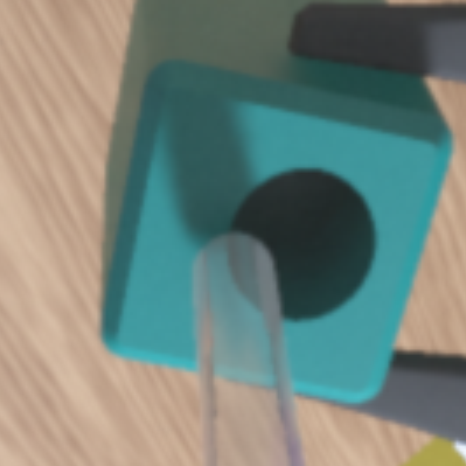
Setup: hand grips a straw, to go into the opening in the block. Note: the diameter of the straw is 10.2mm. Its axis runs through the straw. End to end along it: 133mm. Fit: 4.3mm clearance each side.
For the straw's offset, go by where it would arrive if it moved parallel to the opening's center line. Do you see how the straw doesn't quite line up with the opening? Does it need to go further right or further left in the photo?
It needs to go further right.
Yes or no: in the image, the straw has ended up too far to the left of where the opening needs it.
Yes
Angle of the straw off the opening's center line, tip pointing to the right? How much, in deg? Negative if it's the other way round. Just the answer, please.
0
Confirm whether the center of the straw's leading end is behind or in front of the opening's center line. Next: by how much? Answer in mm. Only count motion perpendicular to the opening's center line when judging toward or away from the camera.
behind, 0.1 mm
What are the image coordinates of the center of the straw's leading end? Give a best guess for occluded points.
[232, 275]
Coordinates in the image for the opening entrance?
[301, 246]
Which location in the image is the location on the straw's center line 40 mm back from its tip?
[247, 411]
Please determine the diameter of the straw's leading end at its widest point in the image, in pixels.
84 px
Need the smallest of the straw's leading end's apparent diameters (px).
81 px
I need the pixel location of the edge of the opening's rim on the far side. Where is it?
[313, 319]
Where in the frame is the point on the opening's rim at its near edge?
[289, 169]
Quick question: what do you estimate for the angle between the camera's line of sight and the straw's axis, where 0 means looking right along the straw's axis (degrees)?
20 degrees
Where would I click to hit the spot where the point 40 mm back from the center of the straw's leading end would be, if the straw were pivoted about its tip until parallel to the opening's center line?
[250, 410]
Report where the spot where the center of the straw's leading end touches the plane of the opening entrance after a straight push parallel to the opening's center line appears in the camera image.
[231, 263]
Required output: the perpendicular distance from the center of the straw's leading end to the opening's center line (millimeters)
8.9 mm
